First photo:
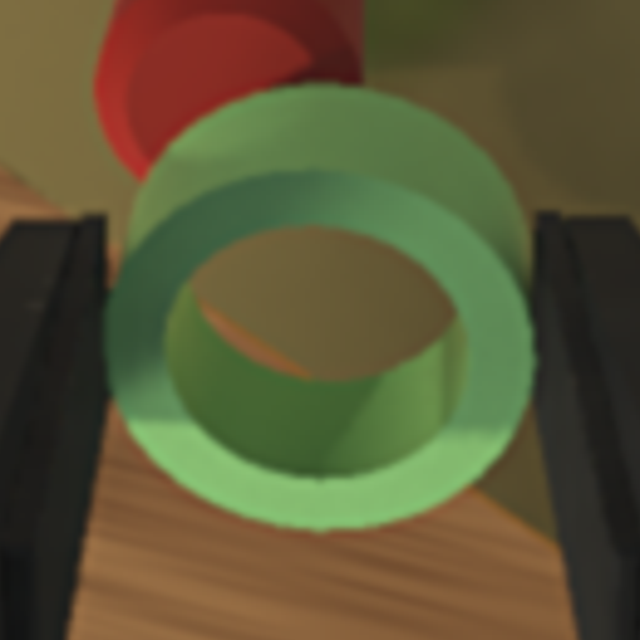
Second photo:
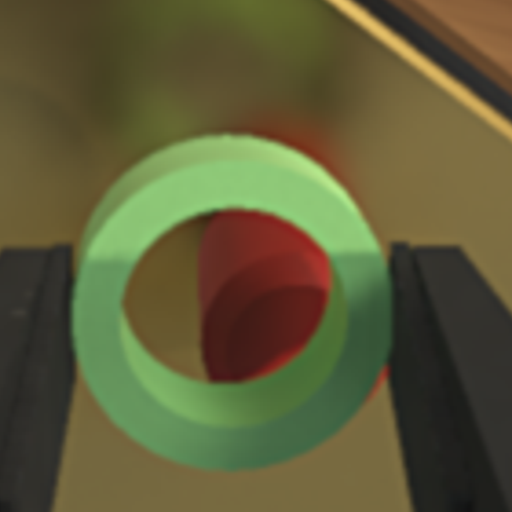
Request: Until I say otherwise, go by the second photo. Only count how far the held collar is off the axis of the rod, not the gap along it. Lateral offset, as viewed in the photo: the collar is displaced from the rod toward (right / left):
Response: Left
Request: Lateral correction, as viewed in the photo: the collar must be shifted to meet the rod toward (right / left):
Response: Right
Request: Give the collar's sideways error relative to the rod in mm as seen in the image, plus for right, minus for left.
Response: -4.9 mm
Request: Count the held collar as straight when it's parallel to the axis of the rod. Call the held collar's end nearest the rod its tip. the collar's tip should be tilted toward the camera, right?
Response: yes
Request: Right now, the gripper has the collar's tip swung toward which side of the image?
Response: Left
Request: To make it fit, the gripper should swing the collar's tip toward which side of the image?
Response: Right
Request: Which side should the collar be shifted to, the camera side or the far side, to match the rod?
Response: The far side, 8.1 mm.
